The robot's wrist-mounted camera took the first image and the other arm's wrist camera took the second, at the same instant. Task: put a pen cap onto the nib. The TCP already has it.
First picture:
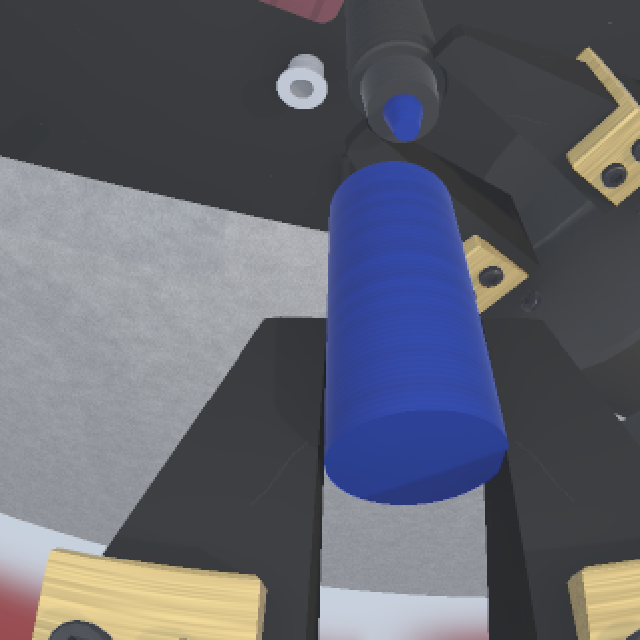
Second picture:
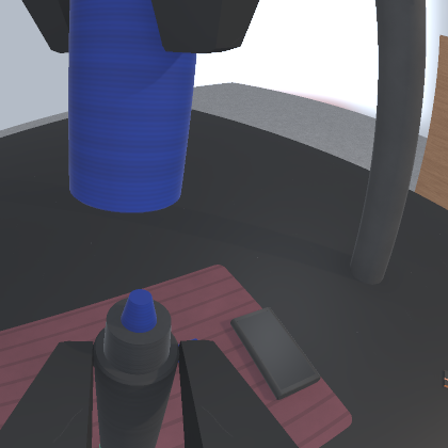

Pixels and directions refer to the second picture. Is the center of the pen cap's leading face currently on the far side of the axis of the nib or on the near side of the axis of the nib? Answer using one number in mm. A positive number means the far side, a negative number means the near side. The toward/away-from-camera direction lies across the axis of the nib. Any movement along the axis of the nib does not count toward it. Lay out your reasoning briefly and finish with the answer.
The second picture: leading end at [125, 188], nib at [140, 296]
The first picture: leading end at [391, 212], nib at [406, 130]
Let g be the gap along the axis, d the offset away from the second picture's camera, and s the offset to the right in the second picture
s ≈ -3.5 mm
In the second picture it looks 16.5 mm out along the axis: 0.73 g + 0.69 d + 0.03 s = 16.5
In the first picture it looks 11.0 mm out along the axis: 0.53 g - 0.7 d - 0.48 s = 11.0
Solving: g = 20.6 mm, d = 2.3 mm
=> 2.3
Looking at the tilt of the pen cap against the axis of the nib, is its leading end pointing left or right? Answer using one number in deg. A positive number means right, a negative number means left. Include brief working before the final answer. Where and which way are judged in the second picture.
Leading end at [125, 188]
20 mm back along its center line: [132, 58]
If it were straight, that would be at [128, 58]
The difference has a component of 4.2 px right
At about 7.38 px/mm, that's 4.2 / 7.38 = 0.6 mm
Its tail end leans asin(0.6 / 20) = 2° that way, so its leading end points left
=> -2
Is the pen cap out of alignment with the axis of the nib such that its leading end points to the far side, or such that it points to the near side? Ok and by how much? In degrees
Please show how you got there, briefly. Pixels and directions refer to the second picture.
If it were straight, the pen cap would be seen about 65° from end-on
It's seen about 67° from end-on
Its tail end leans 67 - 65 = 2° to the far side, so its leading end points to the near side
=> 2 degrees to the near side
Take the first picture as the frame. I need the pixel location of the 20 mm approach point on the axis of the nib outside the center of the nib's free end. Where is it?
[419, 204]
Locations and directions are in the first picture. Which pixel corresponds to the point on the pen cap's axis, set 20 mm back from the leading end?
[401, 313]
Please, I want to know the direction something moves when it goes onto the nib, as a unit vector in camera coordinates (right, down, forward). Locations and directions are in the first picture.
[-0.04, -0.57, 0.82]
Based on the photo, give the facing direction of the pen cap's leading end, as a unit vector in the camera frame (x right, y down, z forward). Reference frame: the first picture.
[-0.03, -0.52, 0.85]
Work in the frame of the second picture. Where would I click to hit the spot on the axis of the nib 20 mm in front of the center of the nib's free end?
[147, 200]
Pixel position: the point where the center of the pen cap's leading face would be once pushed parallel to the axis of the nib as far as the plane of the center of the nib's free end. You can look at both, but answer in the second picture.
[122, 287]
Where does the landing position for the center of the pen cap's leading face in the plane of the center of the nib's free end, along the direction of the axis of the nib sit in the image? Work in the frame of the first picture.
[382, 134]
